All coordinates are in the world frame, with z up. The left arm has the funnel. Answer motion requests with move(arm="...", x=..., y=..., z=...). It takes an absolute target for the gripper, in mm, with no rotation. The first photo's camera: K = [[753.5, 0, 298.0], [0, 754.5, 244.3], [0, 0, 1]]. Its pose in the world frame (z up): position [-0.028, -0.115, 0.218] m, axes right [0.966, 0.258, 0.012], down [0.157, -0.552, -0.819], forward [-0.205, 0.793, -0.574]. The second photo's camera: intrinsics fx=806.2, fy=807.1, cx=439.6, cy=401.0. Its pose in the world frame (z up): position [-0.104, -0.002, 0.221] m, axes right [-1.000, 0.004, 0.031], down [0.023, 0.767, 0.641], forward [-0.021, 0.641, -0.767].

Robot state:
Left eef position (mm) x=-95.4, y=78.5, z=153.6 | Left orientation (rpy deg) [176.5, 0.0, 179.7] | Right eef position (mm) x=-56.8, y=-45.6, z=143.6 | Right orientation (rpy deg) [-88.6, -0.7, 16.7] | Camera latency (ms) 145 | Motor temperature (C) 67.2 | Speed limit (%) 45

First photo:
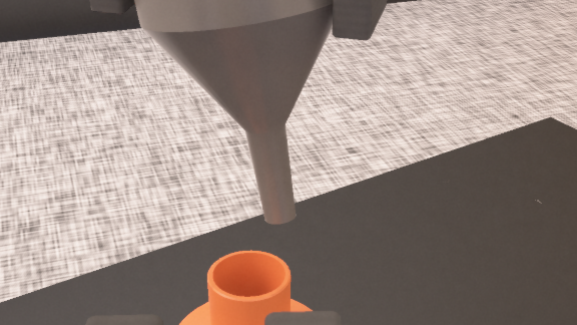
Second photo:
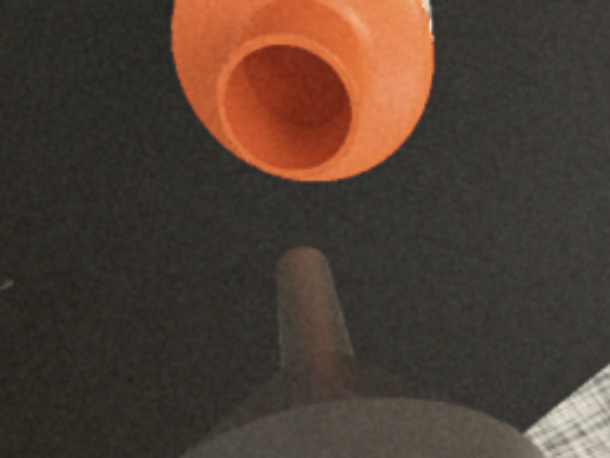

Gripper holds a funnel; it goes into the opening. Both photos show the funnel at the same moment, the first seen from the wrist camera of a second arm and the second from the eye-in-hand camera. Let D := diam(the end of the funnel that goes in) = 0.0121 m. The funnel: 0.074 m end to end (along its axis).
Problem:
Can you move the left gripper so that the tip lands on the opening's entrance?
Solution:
move(arm="left", x=-96.3, y=49.7, z=152.5)
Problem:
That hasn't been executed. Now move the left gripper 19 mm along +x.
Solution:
move(arm="left", x=-76.4, y=78.5, z=153.6)
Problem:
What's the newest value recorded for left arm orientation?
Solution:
[176.5, 0.0, 179.7]
